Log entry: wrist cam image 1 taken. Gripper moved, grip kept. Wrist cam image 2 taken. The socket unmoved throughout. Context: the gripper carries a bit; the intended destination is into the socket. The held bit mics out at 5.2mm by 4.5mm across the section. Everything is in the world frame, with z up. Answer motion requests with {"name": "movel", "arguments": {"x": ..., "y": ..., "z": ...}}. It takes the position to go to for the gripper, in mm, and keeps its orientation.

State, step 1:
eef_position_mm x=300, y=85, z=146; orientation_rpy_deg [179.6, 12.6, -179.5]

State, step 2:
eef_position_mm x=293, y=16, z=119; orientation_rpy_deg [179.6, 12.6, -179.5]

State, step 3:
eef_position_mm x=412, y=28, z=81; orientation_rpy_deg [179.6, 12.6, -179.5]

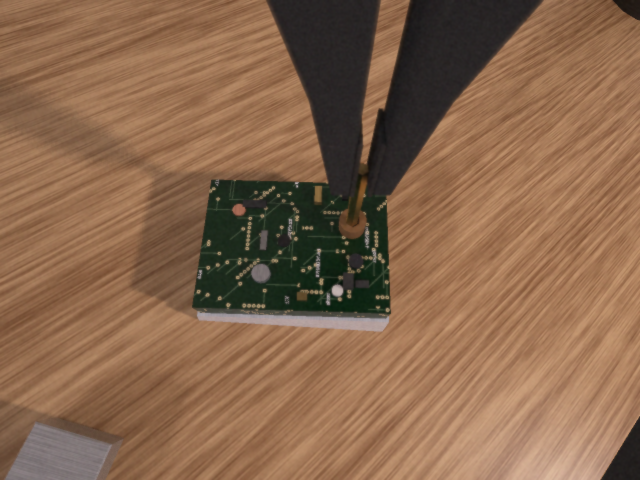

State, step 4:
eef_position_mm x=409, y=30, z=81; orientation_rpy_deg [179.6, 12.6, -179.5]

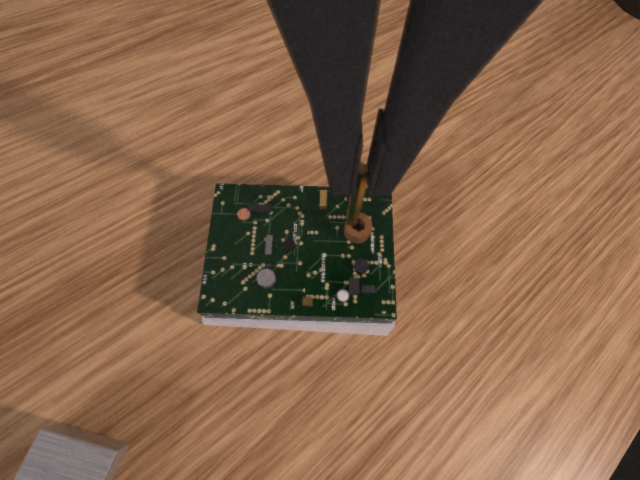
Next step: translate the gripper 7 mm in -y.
{"name": "movel", "arguments": {"x": 409, "y": 23, "z": 81}}

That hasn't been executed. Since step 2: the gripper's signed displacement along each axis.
x=116, y=14, z=-38
